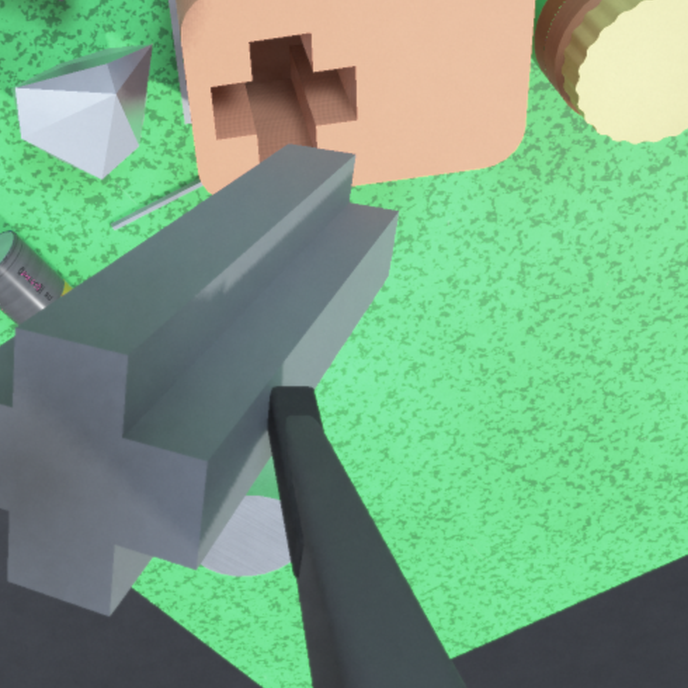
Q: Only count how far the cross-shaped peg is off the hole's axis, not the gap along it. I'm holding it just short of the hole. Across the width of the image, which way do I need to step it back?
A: To the right.
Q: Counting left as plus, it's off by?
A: 2 mm
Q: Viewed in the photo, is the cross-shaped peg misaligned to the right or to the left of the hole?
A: Left
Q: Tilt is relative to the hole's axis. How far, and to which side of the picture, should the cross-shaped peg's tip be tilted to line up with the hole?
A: 18° to the left
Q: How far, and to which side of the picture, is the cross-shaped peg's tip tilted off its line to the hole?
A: 18° to the right
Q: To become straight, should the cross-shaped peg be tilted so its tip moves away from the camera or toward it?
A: It should be tilted so its tip moves toward the camera.
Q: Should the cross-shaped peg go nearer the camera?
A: Yes
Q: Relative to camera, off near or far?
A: Far
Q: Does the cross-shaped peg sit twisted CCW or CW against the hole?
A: It sits twisted 9° CW.
